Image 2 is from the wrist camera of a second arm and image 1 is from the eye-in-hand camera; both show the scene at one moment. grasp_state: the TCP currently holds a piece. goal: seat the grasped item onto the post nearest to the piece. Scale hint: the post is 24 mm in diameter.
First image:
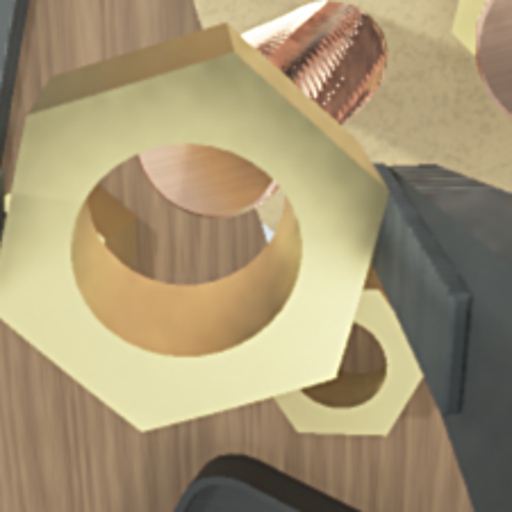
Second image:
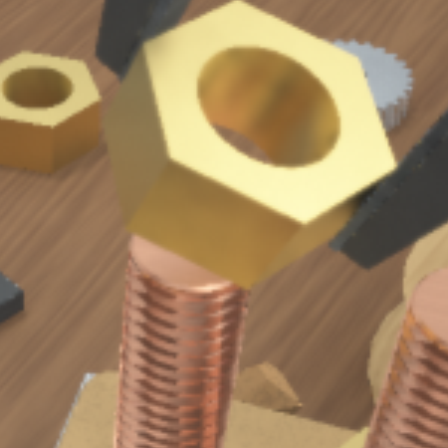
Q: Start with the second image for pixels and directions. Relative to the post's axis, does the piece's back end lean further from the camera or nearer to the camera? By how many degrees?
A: 11 deg nearer

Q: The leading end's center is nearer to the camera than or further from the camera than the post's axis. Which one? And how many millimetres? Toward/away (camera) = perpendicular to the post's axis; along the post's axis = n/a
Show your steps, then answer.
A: The second image: leading end at (217, 179), post at (192, 245)
The first image: leading end at (185, 195), post at (207, 141)
Let g be the gap along the axis, d the offset away from the second image's camera, and s the offset to the right in the second image
s ≈ 2.8 mm
In the second image it looks 11.8 mm out along the axis: 0.74 g + 0.67 d - 0.01 s = 11.8
In the first image it looks 4.0 mm across the axis (down is positive): -0.98 d + 0.17 s = 4.0
Solving: g = 19.2 mm, d = -3.6 mm
Answer: 3.6 mm nearer

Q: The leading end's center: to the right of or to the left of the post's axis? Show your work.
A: Leading end at (217, 179), post at (192, 245)
Gap along the axis ≈ 19.3 mm
Pushed straight on, it lands at (206, 260)
Its miss has a component of 15.6 px to the right
Scale that way ≈ 5.53 px/mm
Offset = 15.6 / 5.53 = 2.8 mm
Answer: Right

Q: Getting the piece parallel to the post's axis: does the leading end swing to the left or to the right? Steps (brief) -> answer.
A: Leading end at (217, 179)
20 mm back along its center line: (268, 106)
If it were straight, that would be at (230, 83)
The difference has a component of 40.1 px to the right
At about 6.42 px/mm, that's 40.1 / 6.42 = 6.2 mm
Its back end leans asin(6.2 / 20) = 18° that way, so its leading end points to the left
Answer: Right
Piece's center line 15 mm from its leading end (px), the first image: (186, 237)
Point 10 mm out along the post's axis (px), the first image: (181, 158)
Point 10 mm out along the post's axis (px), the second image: (197, 204)
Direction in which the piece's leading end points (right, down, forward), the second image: [-0.22, 0.50, 0.84]
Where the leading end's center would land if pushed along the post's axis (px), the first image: (235, 157)

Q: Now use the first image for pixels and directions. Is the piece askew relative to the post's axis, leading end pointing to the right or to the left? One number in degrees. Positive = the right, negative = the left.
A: -21

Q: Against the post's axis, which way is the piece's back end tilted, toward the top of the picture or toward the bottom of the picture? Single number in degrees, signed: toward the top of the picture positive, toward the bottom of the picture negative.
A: -1
